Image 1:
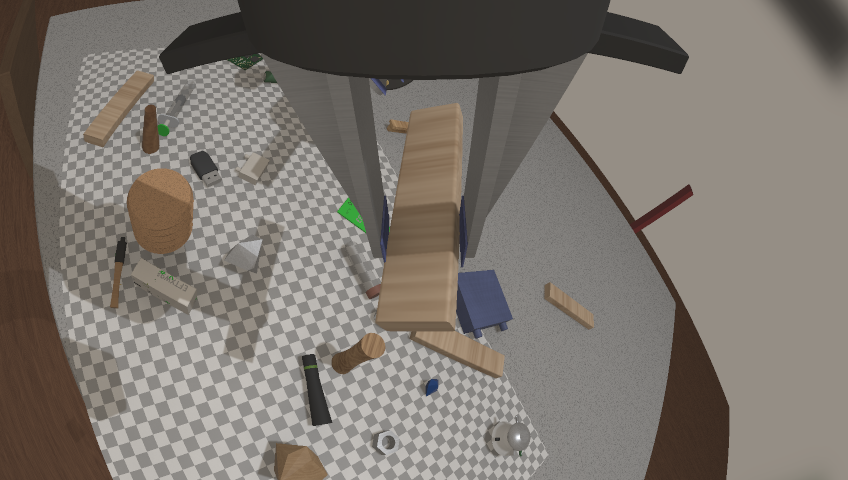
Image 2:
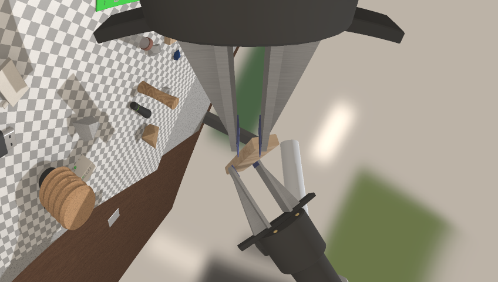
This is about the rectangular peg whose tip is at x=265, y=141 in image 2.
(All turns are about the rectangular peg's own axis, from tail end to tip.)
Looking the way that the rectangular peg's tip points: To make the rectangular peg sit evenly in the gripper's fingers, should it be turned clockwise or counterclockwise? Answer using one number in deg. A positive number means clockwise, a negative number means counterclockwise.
17

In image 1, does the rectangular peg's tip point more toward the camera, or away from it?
Away

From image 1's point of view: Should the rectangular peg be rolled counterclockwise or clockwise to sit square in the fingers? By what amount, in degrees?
17° clockwise

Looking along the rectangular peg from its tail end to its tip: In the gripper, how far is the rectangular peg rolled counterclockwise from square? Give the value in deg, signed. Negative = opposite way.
17

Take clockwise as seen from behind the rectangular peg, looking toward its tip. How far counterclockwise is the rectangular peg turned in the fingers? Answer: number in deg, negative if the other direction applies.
17
